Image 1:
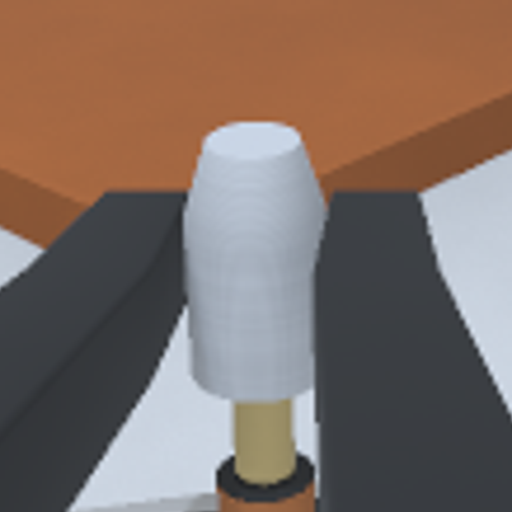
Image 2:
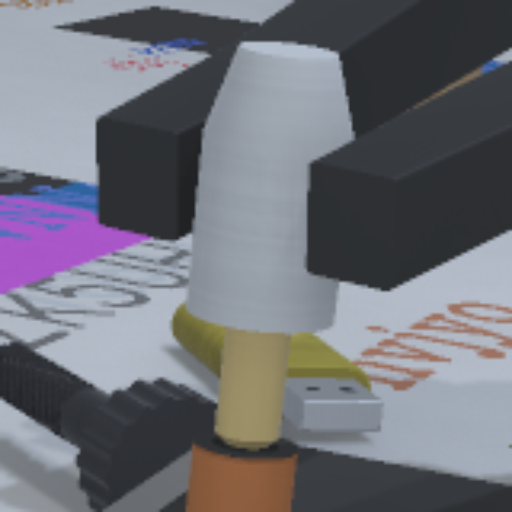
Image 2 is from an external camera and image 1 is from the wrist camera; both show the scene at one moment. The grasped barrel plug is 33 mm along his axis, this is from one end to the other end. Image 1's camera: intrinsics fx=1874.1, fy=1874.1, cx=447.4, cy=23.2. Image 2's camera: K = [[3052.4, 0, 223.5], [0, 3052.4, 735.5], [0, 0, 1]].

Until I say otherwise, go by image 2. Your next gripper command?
It's lined up and straight, so push it straight in.
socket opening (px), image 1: (265, 474)
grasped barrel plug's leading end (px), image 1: (265, 473)
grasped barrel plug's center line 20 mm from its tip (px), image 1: (257, 274)
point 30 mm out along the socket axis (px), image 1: (253, 171)
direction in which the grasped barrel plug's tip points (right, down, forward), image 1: [0.00, 0.94, 0.33]
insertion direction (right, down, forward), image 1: [0.00, 0.94, 0.34]
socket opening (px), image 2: (245, 444)
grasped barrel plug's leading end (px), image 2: (246, 442)
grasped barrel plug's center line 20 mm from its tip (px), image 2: (271, 207)
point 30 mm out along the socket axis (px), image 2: (285, 86)
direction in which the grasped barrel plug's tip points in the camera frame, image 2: [-0.10, 0.93, 0.35]
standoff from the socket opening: 0.2 mm
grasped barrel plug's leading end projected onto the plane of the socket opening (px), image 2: (245, 444)
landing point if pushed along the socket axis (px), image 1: (265, 474)
